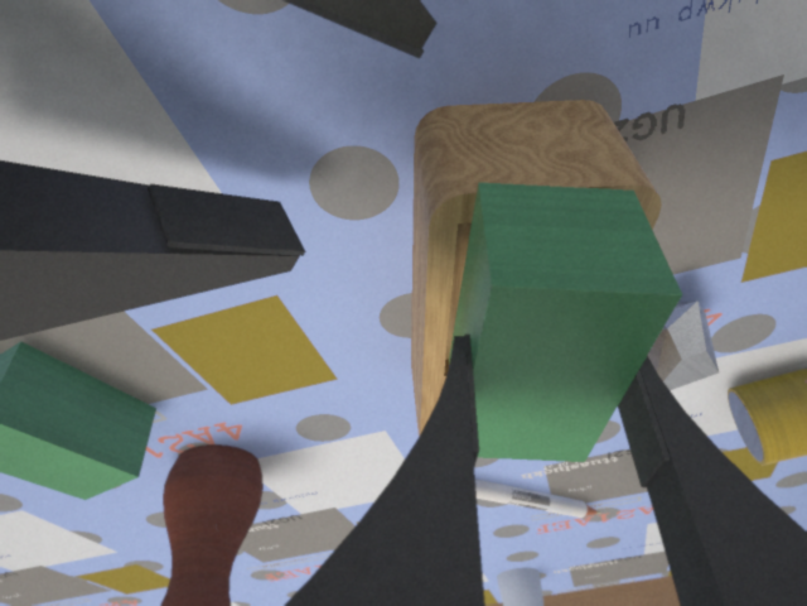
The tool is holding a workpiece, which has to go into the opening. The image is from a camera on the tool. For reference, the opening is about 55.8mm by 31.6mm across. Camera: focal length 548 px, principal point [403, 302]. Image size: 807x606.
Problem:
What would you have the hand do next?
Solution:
Swing the workpiece's rear end 5 degrees to the right and 4 degrees away from the viewer, pivoting on its leading end. Roll it 3 degrees anticlockwise, as seen from its rear end. Move the workpiece 4 mm to the left and 9 mm away from the viewer. Then slide it straight in.
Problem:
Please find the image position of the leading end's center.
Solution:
[527, 286]
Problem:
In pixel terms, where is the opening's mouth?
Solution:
[513, 307]
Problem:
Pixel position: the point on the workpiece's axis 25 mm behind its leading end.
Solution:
[544, 374]
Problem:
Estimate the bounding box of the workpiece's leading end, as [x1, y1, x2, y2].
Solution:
[448, 181, 633, 362]
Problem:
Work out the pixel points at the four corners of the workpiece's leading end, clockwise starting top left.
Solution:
[478, 181], [633, 189], [562, 362], [448, 357]
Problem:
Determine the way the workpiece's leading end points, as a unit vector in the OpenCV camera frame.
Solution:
[0.02, -0.72, 0.69]
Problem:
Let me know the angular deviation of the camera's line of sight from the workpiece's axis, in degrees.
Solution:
45 degrees
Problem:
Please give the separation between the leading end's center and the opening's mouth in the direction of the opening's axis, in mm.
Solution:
3 mm
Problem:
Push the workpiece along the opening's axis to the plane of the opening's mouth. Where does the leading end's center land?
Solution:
[524, 278]
